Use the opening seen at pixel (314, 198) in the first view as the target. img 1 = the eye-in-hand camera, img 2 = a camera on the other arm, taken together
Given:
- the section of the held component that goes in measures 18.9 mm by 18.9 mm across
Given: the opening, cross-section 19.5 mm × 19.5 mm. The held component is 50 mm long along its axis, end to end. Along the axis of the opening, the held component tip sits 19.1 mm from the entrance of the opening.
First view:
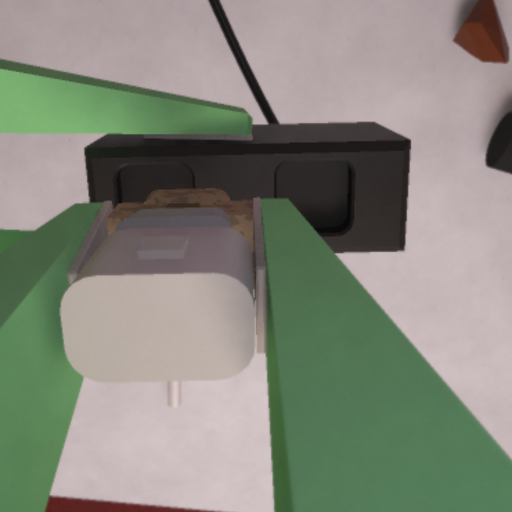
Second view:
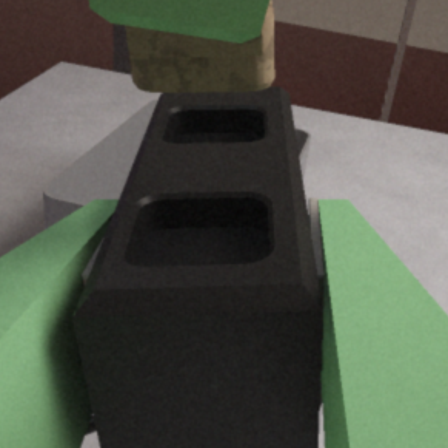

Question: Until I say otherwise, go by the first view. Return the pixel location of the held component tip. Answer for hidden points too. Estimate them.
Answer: [189, 228]
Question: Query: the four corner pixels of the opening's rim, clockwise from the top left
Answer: [276, 162], [352, 160], [350, 233], [277, 235]
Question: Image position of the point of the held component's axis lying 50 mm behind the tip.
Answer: [158, 329]
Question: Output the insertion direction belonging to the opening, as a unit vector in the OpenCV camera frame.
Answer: [-0.02, -0.28, 0.96]
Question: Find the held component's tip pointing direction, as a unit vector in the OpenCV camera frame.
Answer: [-0.01, -0.28, 0.96]
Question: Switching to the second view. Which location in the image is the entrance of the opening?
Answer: [215, 122]
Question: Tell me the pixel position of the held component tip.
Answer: [207, 71]
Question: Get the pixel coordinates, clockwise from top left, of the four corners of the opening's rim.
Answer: [171, 106], [263, 105], [264, 140], [159, 142]
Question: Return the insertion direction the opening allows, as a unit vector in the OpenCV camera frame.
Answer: [0.00, 0.86, 0.50]
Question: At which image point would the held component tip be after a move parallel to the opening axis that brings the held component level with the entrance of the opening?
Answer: [214, 192]
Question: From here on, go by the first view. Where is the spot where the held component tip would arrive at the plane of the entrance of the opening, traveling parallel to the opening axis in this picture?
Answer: [195, 207]
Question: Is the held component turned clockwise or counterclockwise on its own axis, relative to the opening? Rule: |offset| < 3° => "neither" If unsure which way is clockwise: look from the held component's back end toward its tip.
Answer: neither
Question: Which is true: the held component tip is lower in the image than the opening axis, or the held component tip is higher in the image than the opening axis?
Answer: lower
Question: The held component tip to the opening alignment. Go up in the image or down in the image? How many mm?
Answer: up, 2 mm
